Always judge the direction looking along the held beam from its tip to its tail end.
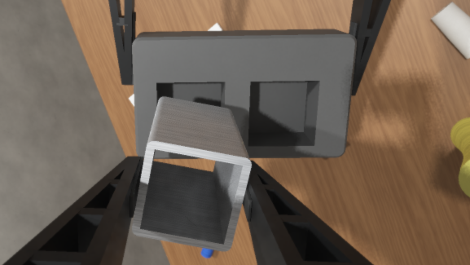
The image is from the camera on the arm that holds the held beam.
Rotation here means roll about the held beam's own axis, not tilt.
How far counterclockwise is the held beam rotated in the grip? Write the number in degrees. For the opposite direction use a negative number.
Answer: 9
